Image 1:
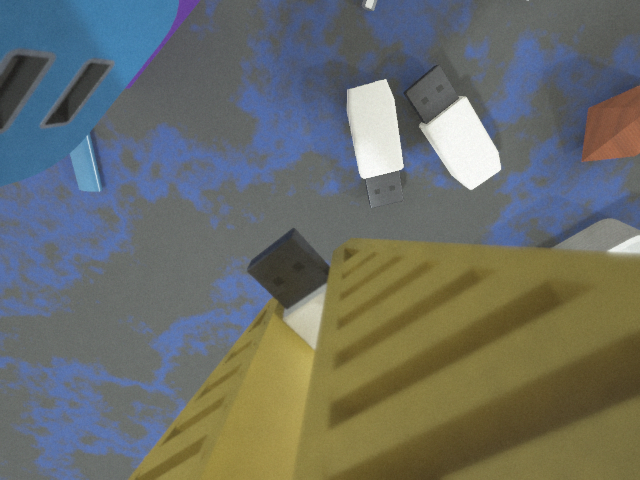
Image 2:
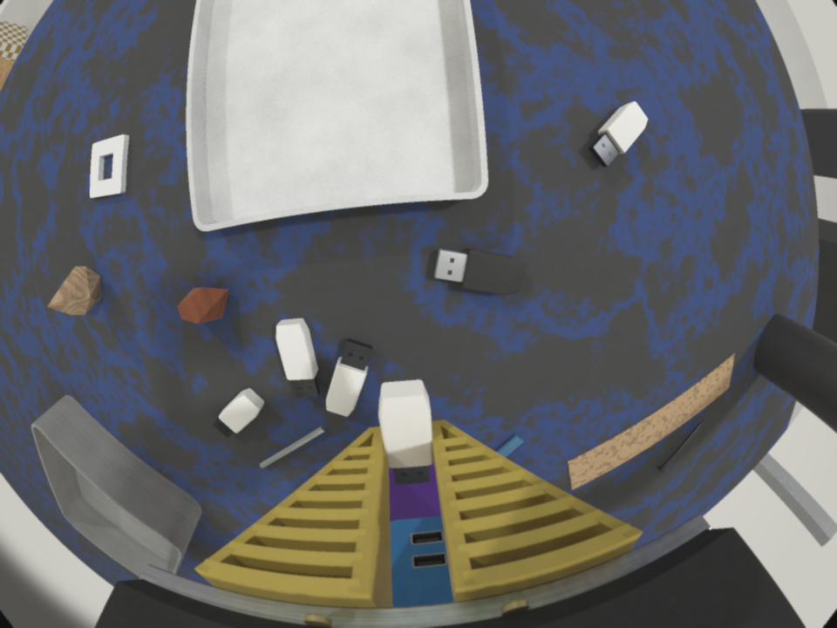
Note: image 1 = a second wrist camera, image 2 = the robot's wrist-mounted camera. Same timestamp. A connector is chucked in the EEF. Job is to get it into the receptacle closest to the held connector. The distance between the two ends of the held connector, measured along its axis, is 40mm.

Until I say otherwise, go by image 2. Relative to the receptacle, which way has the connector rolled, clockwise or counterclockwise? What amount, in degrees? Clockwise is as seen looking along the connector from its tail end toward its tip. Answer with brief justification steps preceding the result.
Across its tip, its midline runs from (395, 480) to (430, 477)
Matched to the receptacle, that would run from (395, 480) to (430, 477)
So it's rolled about 0°
Answer: 0°
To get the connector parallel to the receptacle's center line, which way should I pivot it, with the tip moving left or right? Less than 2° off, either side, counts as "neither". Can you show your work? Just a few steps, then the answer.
Tip at (412, 479)
30 mm back along its center line: (405, 415)
If it were straight, that would be at (403, 414)
The difference has a component of 1.7 px right
At about 3.4 px/mm, that's 1.7 / 3.4 = 0.5 mm
Its tail end leans asin(0.5 / 30) = 1° that way, so its tip points left
Answer: neither
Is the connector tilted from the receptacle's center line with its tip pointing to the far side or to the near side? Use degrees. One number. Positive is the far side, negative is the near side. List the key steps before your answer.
If it were straight, the connector would be seen about 41° from end-on
It's seen about 39° from end-on
Its tail end leans 41 - 39 = 2° to the near side, so its tip points to the far side
Answer: +2
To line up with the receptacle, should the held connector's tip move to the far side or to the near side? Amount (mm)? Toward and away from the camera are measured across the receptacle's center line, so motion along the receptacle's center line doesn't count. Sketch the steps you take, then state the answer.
Image 2: tip at (412, 479), receptacle at (427, 537)
Image 1: tip at (269, 248), receptacle at (77, 94)
Let g be the gap along the axis, d the offset away from image 2's camera, and s the offset to the right in image 2
s ≈ -2.1 mm
In image 2 it looks 21.6 mm out along the axis: 0.5 g + 0.87 d + 0.01 s = 21.6
In image 1 it looks 35.5 mm out along the axis: 0.93 g + 0.31 d + 0.2 s = 35.5
Solving: g = 37.5 mm, d = 3.3 mm
Answer: near side, 3.3 mm
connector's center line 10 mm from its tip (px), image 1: (303, 283)
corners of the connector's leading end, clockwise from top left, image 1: (250, 260), (294, 226), (291, 235), (245, 271)
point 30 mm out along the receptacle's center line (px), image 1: (228, 235)
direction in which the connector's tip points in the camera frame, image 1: [-0.63, -0.71, -0.32]
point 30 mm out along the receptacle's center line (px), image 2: (421, 498)
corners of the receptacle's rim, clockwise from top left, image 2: (412, 534), (441, 531), (442, 540), (412, 543)
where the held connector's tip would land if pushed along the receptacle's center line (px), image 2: (421, 531)
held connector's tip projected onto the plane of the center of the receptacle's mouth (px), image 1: (100, 83)
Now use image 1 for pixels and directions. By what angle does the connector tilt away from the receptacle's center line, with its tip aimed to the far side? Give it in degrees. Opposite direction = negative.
+1
